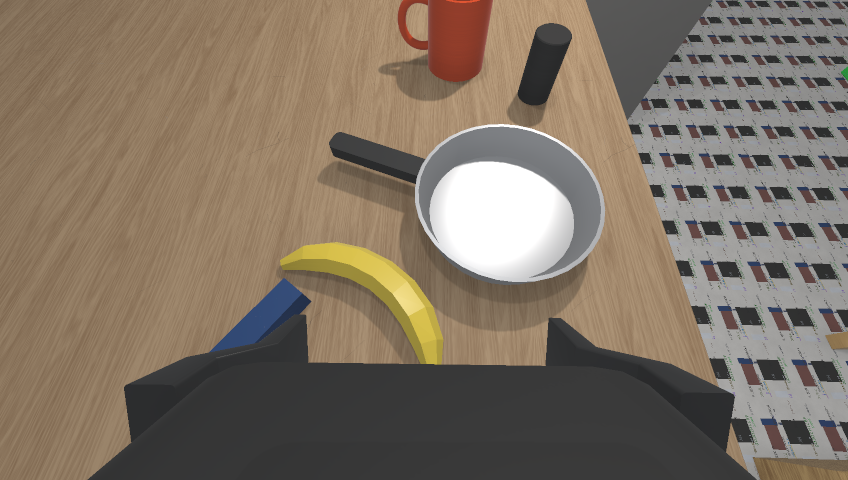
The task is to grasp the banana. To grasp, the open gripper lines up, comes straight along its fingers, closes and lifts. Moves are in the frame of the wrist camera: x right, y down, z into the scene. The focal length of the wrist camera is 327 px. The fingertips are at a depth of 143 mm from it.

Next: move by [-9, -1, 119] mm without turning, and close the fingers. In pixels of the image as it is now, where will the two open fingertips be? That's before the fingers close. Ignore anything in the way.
[348, 293] and [479, 294]

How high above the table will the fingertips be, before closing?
29 mm

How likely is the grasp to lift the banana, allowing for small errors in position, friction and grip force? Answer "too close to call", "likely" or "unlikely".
unlikely
